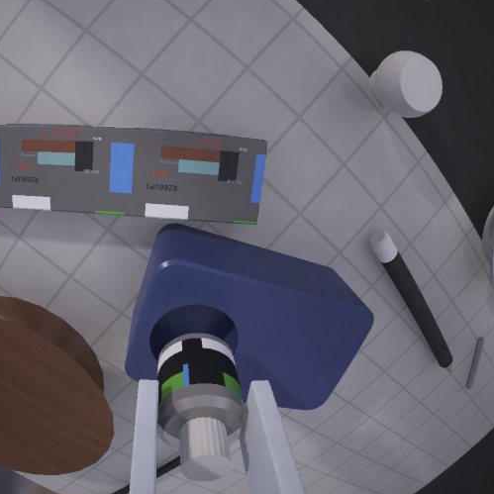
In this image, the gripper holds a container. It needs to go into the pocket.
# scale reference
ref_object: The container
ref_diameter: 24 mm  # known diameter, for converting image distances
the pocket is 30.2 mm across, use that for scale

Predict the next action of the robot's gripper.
It's lined up and straight, so slide it straight in.
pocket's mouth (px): (194, 342)
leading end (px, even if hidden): (195, 359)
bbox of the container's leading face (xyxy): [164, 334, 226, 381]
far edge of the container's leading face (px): (197, 381)
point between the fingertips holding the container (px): (201, 411)
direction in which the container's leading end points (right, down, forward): [-0.04, -0.31, 0.95]
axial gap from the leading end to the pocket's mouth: 7.5 mm
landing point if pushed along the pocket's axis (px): (194, 345)
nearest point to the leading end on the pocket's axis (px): (195, 355)
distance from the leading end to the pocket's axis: 1.5 mm
